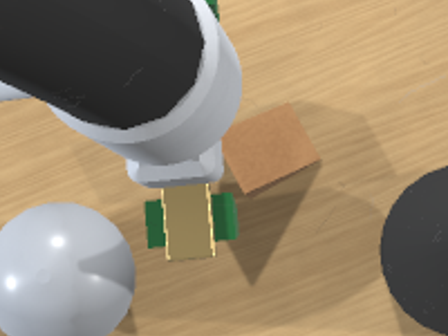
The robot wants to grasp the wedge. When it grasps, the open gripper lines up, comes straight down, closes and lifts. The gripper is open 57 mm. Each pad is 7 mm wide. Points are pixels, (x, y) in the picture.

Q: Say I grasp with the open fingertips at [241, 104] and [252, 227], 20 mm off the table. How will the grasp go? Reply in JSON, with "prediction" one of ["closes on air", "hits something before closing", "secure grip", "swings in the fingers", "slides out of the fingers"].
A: {"prediction": "secure grip"}
